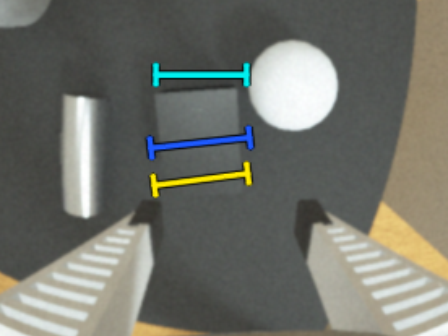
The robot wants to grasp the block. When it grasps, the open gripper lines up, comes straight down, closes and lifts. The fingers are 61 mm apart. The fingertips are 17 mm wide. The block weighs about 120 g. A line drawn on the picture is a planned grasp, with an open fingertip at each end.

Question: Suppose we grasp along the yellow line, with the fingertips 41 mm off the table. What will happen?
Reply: The fingers miss it, and close on air.
